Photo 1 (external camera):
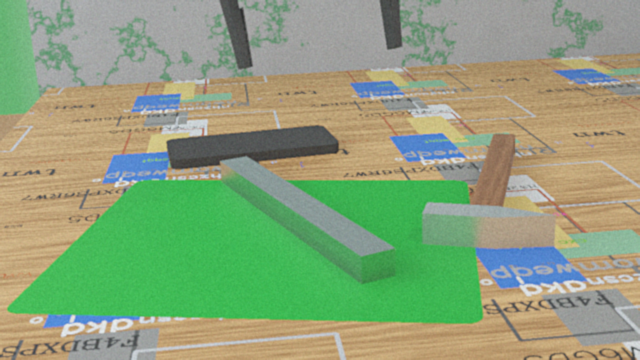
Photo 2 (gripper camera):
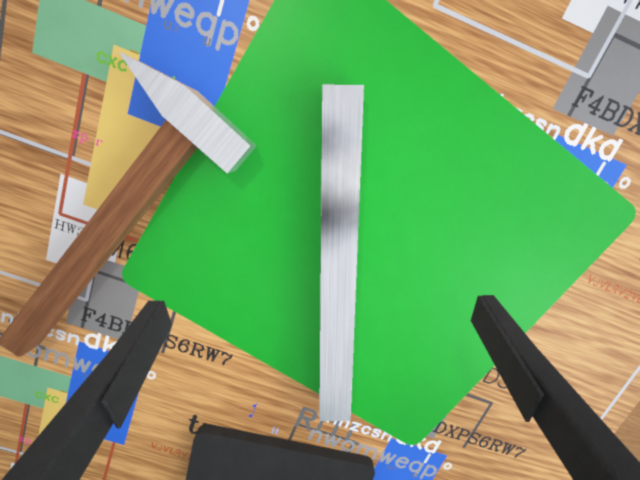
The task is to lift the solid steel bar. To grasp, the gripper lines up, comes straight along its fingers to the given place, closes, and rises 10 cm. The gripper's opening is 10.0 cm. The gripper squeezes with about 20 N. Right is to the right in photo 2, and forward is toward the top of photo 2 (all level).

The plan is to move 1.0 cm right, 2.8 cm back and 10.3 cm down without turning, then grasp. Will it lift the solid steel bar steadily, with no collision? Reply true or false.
true

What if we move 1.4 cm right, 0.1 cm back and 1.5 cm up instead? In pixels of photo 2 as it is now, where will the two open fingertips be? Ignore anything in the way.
[195, 340] and [547, 335]

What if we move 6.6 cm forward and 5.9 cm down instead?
[207, 113] and [432, 110]

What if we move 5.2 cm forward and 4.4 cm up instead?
[8, 150] and [638, 140]

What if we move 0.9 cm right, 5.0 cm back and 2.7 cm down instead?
[229, 385] and [453, 381]

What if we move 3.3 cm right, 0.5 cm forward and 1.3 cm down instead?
[272, 282] and [550, 277]

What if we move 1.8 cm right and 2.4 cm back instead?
[229, 375] and [517, 370]

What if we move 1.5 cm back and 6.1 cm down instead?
[222, 282] and [417, 279]

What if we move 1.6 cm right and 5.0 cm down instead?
[247, 261] and [460, 258]
